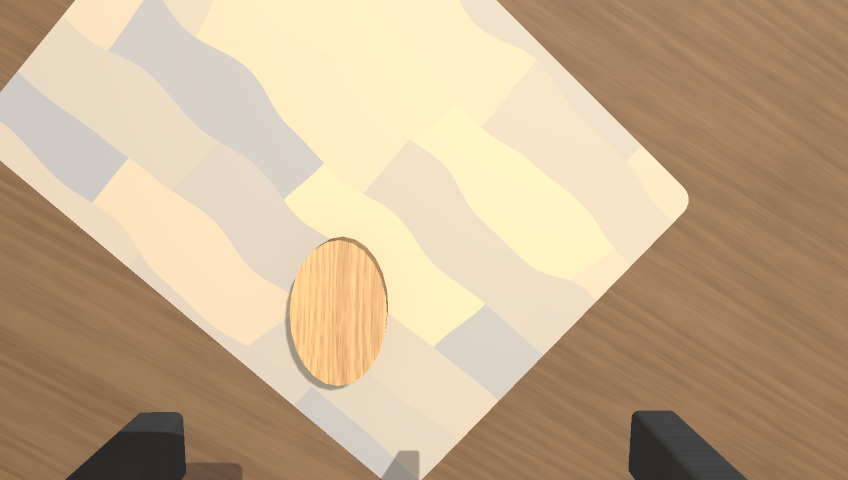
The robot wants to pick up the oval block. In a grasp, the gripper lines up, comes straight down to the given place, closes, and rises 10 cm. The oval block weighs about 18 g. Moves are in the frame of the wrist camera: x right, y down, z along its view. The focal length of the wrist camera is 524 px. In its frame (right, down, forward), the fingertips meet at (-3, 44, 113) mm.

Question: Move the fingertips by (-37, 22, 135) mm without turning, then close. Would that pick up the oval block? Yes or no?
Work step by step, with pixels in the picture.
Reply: Open fingertips: (237, 379) and (440, 379)
Their height above the table: 7 mm
Way in: clear.
The fingers overlap it by 6 mm from their tips.
They meet a corner or a slope.
That's too steep for friction to hold.
Answer: No
